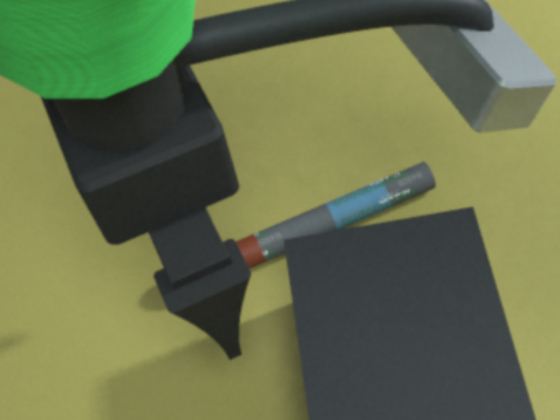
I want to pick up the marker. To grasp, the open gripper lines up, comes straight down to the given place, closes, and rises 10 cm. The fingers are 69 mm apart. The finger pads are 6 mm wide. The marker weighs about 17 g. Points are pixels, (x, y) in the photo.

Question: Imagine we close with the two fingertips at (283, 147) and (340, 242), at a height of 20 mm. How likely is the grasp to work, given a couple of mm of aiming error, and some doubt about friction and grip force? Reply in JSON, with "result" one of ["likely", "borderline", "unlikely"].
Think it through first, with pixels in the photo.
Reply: Way in: clear.
Between the pads: nothing. They close 4 mm short of it.
Answer: {"result": "unlikely"}
